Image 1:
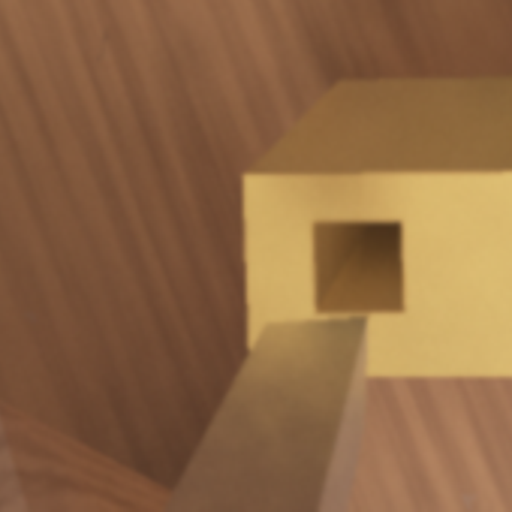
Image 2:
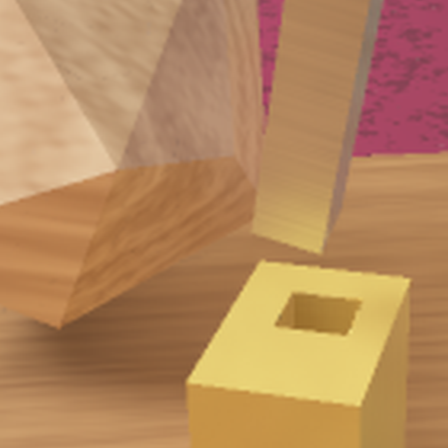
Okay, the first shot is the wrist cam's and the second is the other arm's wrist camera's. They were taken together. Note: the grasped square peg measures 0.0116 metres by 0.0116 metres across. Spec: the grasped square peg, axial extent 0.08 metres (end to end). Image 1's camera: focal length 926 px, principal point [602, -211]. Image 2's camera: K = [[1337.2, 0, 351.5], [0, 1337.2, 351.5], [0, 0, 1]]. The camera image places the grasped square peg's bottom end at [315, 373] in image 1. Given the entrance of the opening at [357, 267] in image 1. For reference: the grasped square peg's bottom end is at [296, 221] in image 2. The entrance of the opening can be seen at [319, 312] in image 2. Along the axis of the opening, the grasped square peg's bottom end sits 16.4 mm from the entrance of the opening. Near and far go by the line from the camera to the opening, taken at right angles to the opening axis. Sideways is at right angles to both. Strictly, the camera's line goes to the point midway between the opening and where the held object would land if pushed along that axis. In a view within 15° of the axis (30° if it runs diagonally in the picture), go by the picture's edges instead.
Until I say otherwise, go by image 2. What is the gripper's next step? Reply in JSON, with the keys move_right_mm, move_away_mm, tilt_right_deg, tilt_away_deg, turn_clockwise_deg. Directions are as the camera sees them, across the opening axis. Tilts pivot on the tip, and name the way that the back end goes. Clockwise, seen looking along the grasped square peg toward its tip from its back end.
{"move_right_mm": 3.6, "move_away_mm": -0.9, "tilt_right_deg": -8, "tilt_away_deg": 15, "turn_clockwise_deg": -2}
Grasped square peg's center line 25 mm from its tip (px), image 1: [274, 489]
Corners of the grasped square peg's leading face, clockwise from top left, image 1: [266, 322], [368, 315], [364, 424], [260, 433]
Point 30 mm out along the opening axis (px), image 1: [265, 423]
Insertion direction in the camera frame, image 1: [0.05, -0.01, 1.00]
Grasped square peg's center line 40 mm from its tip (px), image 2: [334, 5]
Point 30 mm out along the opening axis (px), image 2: [318, 145]
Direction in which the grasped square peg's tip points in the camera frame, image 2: [-0.16, 0.68, 0.71]
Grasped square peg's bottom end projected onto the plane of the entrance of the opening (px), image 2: [298, 310]
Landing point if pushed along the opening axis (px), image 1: [359, 294]
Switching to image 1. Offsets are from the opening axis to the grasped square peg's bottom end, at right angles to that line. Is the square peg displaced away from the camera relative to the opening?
Yes
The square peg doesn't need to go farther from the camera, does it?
No, it doesn't.
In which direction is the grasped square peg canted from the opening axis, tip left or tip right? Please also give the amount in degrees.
Left, 4.0 deg
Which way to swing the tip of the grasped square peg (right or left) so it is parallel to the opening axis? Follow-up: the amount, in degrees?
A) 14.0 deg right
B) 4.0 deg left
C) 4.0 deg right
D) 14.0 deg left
C
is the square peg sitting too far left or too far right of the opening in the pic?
too far right
